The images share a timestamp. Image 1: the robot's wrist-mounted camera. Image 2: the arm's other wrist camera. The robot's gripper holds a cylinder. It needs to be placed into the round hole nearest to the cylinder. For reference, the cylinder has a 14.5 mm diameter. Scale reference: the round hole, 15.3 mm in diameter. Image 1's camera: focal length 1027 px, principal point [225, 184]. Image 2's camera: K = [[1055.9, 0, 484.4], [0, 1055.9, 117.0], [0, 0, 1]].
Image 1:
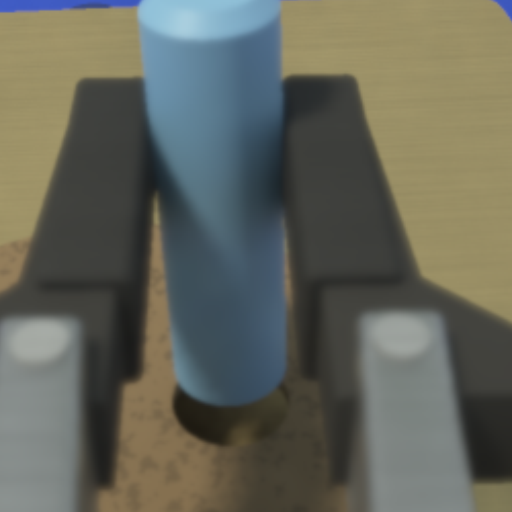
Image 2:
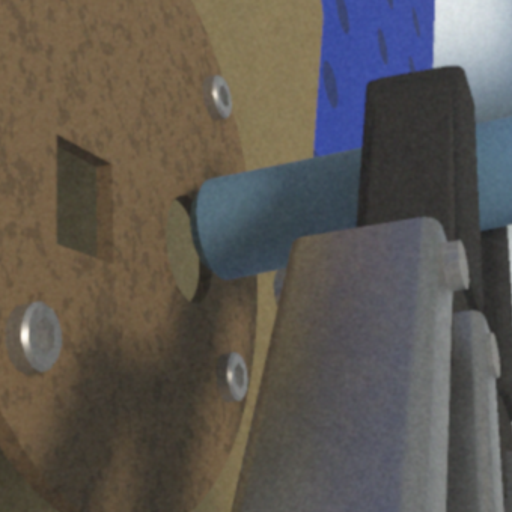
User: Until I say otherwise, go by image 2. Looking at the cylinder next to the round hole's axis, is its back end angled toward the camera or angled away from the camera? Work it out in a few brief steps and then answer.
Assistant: If it were straight, the cylinder would be seen about 68° from end-on
It's seen about 67° from end-on
Its back end leans 68 - 67 = 1° toward the camera, so its leading end points away from the camera
Answer: Toward
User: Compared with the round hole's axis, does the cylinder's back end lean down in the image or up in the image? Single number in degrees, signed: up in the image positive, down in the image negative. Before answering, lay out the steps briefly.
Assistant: Leading end at [206, 231]
30 mm back along its center line: [409, 191]
If it were straight, that would be at [411, 196]
The difference has a component of 5.4 px up in the image
At about 7.22 px/mm, that's 5.4 / 7.22 = 0.7 mm
Its back end leans asin(0.7 / 30) = 1° that way, so its leading end points down in the image
Answer: 1
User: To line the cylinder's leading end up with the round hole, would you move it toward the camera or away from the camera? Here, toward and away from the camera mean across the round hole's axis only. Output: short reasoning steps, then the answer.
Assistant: Image 2: leading end at [206, 231], round hole at [190, 248]
Image 1: leading end at [230, 374], round hole at [230, 400]
Let g be the gap along the axis, d the offset away from image 2's camera, and s the offset downward in image 2
s ≈ -1.9 mm
In image 2 it looks 2.5 mm out along the axis: 0.92 g + 0.39 d = 2.5
In image 1 it looks 0.0 mm across the axis (right is positive): 0.72 d + 0.69 s = 0.0
Solving: g = 1.9 mm, d = 1.8 mm
Answer: Toward
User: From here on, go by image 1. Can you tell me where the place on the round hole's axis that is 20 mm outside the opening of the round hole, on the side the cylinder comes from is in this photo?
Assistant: [229, 282]
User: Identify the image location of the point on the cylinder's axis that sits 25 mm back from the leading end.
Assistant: [221, 222]
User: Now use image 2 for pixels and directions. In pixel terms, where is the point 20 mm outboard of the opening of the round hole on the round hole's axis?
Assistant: [327, 225]
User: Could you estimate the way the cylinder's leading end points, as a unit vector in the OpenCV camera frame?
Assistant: [-0.97, 0.20, 0.13]
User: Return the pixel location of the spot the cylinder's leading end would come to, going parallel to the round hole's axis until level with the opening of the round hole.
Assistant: [193, 234]
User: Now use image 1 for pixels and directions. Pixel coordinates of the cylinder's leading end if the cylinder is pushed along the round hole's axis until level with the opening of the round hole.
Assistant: [230, 385]
